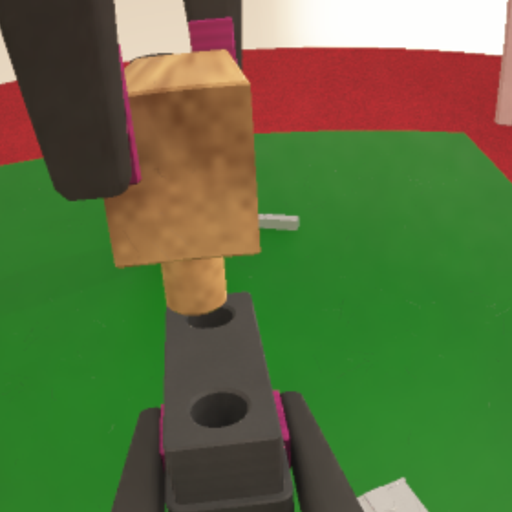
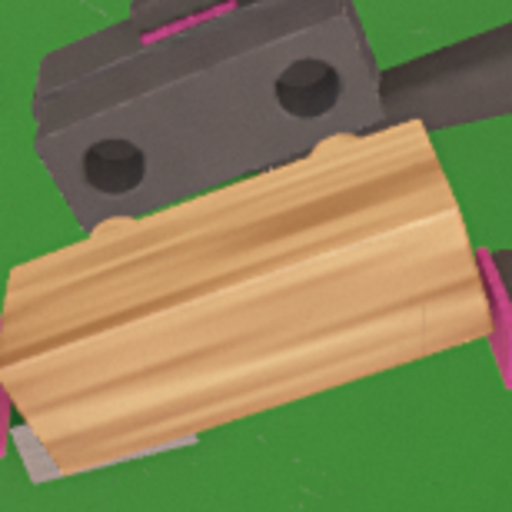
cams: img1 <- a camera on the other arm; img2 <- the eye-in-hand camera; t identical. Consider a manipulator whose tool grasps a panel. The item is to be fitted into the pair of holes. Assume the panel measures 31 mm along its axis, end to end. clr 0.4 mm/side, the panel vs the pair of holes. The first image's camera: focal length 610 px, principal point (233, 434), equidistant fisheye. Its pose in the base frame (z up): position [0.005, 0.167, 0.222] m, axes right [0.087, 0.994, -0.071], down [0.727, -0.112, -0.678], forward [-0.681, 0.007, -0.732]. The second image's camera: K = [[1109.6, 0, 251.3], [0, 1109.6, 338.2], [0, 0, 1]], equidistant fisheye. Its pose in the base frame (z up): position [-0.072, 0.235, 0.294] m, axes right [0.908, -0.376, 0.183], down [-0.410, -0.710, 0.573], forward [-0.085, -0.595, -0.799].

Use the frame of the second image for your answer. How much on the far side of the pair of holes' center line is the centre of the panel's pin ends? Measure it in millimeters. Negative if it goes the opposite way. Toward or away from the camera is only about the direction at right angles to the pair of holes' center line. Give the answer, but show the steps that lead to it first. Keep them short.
The second image: leading end at (229, 201), pair of holes at (209, 130)
The first image: leading end at (196, 259), pair of holes at (213, 355)
Let g be the gap along the axis, d the offset away from the second image's camera, and s the offset to the right in the second image
s ≈ 1.6 mm
In the second image it looks 9.3 mm out along the axis: 0.47 g + 0.88 d - 0.01 s = 9.3
In the first image it looks 15.5 mm out along the axis: 0.84 g + 0.17 d - 0.51 s = 15.5
Solving: g = 19.4 mm, d = 0.2 mm
Final answer: 0.2
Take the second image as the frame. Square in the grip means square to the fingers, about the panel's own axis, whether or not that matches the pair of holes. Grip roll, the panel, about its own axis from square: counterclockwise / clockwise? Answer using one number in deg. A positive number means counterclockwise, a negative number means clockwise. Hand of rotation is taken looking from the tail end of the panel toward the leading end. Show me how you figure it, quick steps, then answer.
Across its leading end, its midline runs from (93, 252) to (371, 150)
Square in the fingers, that would run from (82, 222) to (378, 183)
So it's rolled about 15° counterclockwise
Final answer: 15
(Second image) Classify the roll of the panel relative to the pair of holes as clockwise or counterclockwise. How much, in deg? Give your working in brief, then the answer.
Across its leading end, its midline runs from (93, 252) to (371, 150)
Matched to the pair of holes, that would run from (95, 255) to (370, 148)
So it's rolled about 1° clockwise
Final answer: 1 deg clockwise
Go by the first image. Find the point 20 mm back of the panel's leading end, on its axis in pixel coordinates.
(183, 137)
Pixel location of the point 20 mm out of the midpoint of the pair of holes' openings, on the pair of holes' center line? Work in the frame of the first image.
(200, 251)
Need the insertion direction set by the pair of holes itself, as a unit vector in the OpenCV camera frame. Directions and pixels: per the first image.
[0.09, 0.76, 0.65]
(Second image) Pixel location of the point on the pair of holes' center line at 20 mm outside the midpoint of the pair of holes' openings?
(217, 204)
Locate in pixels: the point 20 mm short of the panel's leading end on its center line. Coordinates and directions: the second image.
(239, 293)
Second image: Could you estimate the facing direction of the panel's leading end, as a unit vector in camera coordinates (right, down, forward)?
[-0.07, -0.61, 0.79]
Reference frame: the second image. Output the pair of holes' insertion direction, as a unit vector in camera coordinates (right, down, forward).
[-0.08, -0.62, 0.78]
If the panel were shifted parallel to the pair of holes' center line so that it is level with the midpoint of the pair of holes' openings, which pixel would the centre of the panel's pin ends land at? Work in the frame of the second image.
(221, 130)
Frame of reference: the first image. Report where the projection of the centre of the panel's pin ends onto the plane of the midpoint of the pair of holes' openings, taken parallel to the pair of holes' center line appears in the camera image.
(209, 360)
